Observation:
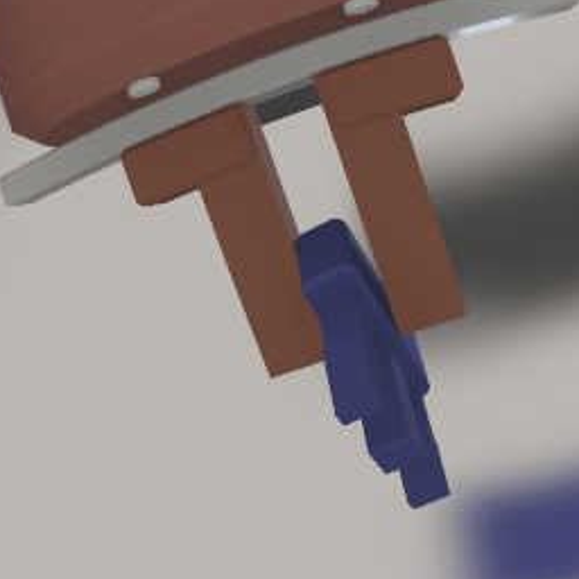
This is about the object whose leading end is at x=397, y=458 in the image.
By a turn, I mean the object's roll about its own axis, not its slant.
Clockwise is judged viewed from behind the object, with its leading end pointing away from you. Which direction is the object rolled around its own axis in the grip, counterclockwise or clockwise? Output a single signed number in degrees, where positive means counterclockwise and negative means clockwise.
-8
